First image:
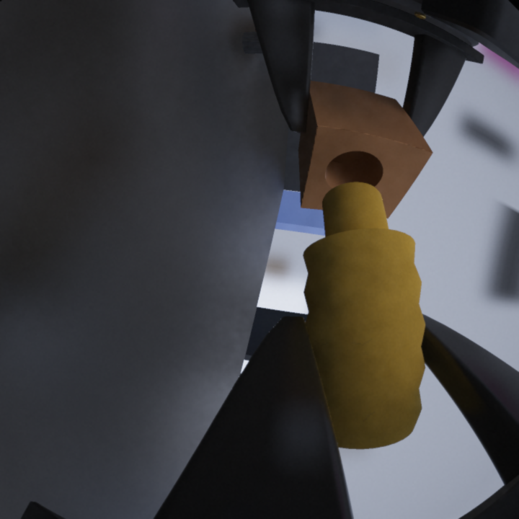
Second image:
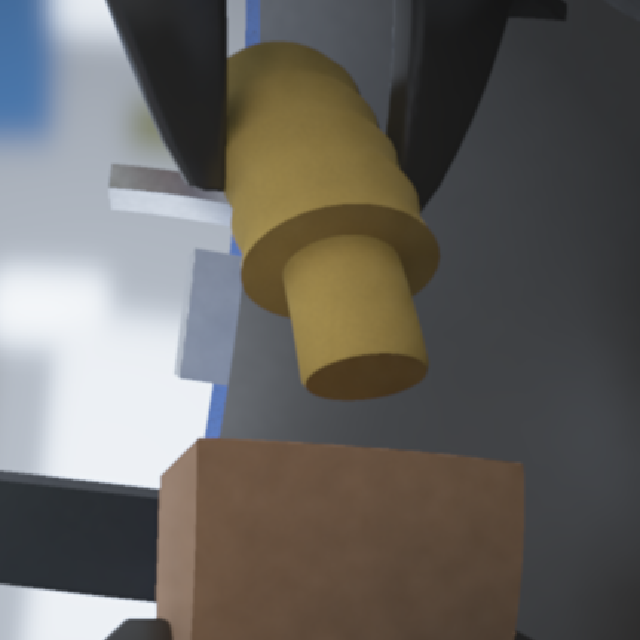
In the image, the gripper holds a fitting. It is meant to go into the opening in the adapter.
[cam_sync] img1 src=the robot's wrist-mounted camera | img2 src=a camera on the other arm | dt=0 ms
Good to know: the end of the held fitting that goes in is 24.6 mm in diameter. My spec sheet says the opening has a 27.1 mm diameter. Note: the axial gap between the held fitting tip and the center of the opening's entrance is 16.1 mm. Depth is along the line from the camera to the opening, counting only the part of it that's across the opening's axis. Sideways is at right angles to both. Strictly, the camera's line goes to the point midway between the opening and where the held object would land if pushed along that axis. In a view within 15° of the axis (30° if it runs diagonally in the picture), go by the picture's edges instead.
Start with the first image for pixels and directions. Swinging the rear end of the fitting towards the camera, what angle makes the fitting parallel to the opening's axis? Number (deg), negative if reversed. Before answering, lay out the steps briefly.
If it were straight, the fitting would be seen about 51° from end-on
It's seen about 57° from end-on
Its rear end leans 57 - 51 = 6° further from the camera, so its tip points nearer to the camera
Final answer: 6
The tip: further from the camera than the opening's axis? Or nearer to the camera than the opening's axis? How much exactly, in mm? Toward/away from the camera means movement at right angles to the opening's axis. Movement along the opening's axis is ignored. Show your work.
The first image: tip at (351, 199), opening at (354, 174)
The second image: tip at (366, 379), opening at (350, 467)
Let g be the gap along the axis, d the offset away from the first image's camera, and s the offset to the right in the first image
s ≈ -3.6 mm
In the first image it looks 9.8 mm out along the axis: 0.7 g + 0.71 d + 0.02 s = 9.8
In the second image it looks 15.8 mm out along the axis: 0.99 g - 0.06 d + 0.09 s = 15.8
Solving: g = 16.2 mm, d = -2.0 mm
Final answer: nearer, 2.0 mm
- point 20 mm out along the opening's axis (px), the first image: (362, 209)
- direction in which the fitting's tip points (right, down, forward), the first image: [0.04, -0.95, 0.30]
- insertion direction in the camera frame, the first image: [0.09, -0.91, 0.39]
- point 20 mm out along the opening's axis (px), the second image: (344, 356)
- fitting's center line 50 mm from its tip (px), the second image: (312, 179)
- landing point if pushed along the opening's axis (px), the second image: (371, 468)
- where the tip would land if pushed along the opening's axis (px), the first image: (345, 172)
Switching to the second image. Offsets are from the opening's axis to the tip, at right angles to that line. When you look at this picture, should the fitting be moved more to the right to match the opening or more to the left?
left
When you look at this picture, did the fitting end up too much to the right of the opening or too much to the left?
right
